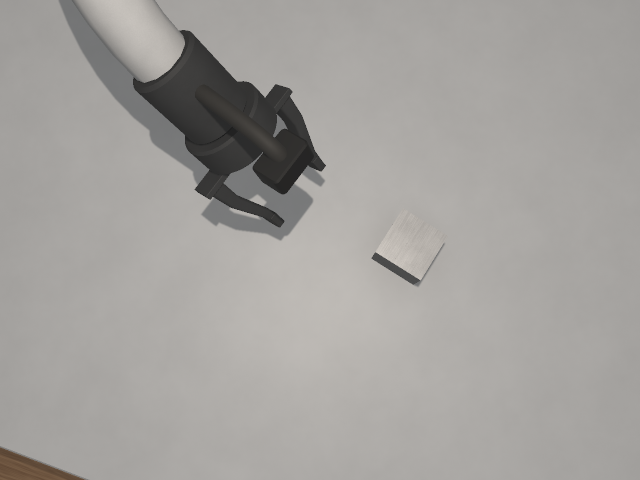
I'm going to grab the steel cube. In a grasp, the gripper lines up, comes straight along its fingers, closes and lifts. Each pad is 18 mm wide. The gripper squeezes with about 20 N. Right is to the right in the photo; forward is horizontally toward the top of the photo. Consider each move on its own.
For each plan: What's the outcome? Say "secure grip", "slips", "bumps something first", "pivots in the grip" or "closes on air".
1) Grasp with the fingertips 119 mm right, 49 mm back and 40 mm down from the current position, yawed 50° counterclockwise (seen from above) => bumps something first
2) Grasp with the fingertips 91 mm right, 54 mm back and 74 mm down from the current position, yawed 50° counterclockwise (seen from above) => slips
